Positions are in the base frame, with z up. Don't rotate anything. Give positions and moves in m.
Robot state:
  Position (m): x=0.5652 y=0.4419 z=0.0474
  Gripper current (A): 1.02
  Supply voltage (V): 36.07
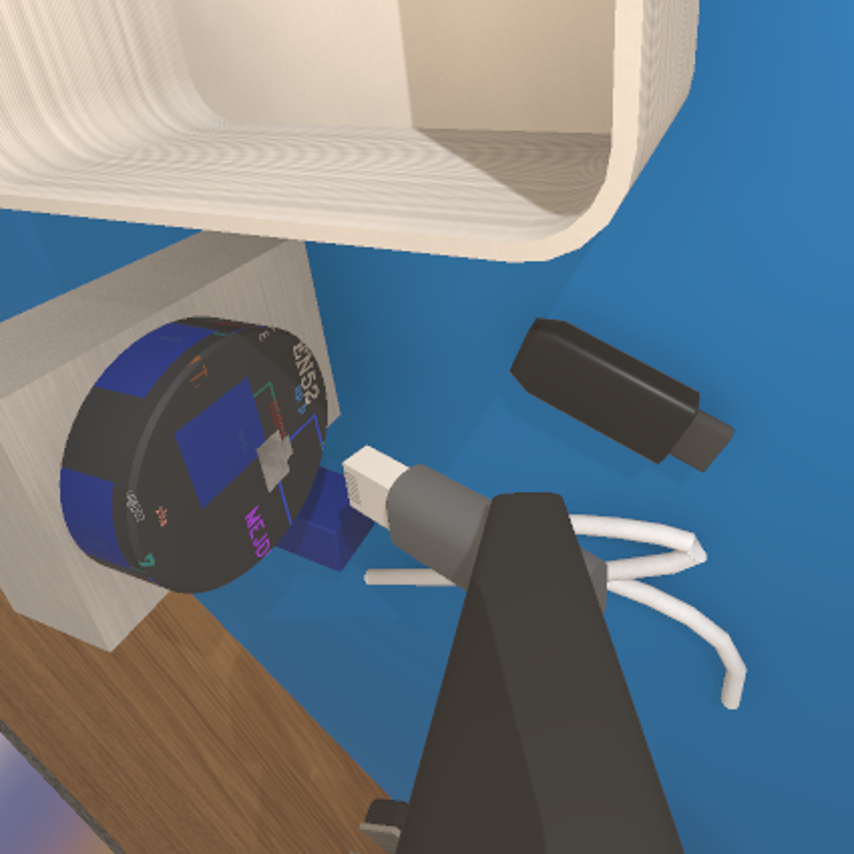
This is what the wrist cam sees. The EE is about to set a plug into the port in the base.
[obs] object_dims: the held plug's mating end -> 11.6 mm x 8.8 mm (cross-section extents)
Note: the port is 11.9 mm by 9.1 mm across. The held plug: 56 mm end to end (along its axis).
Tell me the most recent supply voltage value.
36.07 V
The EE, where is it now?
x=0.5652 y=0.4419 z=0.0474
